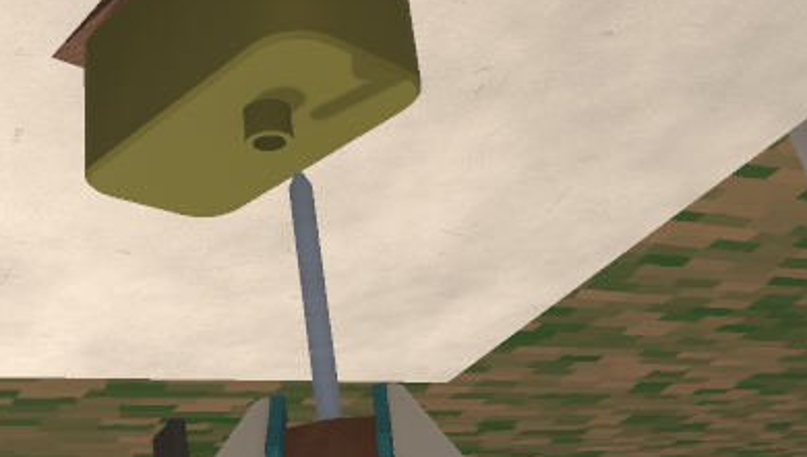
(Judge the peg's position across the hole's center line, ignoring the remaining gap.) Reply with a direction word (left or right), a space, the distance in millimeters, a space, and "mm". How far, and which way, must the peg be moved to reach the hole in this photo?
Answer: left 4.6 mm
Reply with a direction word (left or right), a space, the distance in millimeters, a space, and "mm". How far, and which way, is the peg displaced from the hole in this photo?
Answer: right 4.6 mm
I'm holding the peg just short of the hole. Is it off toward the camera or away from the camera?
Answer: It's off away from the camera.
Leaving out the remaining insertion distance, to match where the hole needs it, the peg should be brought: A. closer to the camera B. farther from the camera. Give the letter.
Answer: A
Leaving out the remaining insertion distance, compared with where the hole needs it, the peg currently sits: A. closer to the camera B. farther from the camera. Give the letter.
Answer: B
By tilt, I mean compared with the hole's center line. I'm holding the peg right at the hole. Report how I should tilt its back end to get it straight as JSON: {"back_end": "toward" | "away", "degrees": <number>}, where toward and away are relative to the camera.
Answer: {"back_end": "toward", "degrees": 9}
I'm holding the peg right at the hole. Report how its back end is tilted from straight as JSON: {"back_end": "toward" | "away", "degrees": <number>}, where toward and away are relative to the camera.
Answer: {"back_end": "away", "degrees": 9}
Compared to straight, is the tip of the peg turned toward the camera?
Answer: Yes
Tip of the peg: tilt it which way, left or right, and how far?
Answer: 2° to the right
